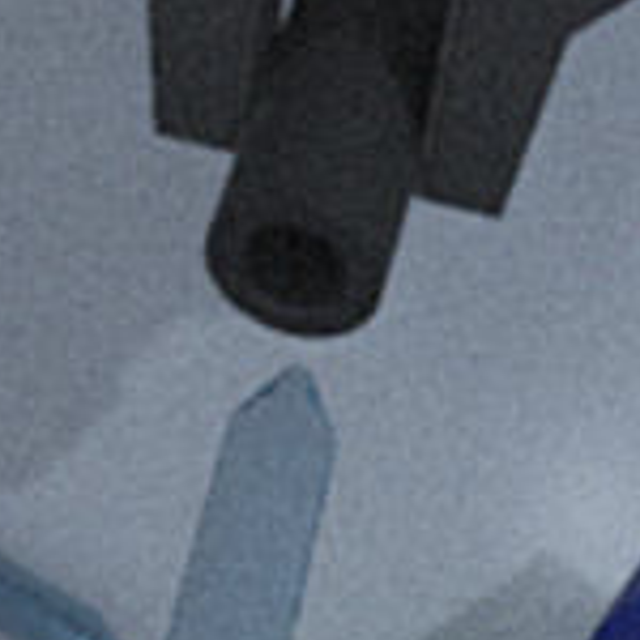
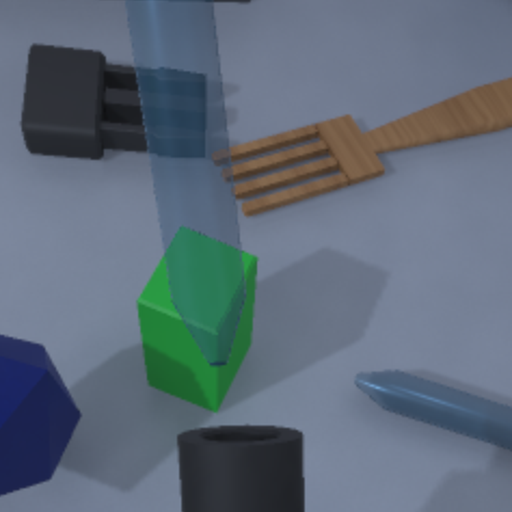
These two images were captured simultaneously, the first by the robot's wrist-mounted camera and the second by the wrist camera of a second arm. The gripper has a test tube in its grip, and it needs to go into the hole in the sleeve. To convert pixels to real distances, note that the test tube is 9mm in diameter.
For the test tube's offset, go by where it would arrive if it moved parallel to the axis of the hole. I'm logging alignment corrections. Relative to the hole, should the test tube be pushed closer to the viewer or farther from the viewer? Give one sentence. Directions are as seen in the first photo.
It should be pushed closer to the viewer.
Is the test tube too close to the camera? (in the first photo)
No.
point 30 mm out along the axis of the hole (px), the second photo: (229, 175)
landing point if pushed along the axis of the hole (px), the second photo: (221, 431)
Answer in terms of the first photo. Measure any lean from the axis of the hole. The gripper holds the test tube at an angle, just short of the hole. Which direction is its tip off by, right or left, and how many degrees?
Left, 2.0 degrees
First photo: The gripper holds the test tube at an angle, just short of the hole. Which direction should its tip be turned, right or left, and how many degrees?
Right, 2.0 degrees
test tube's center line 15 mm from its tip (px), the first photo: (265, 500)
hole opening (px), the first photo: (293, 271)
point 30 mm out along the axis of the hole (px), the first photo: (198, 559)
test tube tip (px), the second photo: (218, 363)
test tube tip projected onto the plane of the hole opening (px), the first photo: (322, 298)
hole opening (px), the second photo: (240, 434)
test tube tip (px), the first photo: (298, 375)
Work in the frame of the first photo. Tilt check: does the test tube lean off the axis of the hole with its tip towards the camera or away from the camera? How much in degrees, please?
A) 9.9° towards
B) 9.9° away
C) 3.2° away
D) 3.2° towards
B
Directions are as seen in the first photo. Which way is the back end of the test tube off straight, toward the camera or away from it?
Toward the camera, by 9.9°.
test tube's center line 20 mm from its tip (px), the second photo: (194, 190)
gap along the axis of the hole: 8.6 mm
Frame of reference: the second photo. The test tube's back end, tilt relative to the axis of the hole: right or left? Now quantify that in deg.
4.7° left
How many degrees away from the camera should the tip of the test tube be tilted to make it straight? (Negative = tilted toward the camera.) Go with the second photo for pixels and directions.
-9.0°
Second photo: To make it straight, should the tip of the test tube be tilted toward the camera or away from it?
The tip should be tilted 9.0° toward the camera.
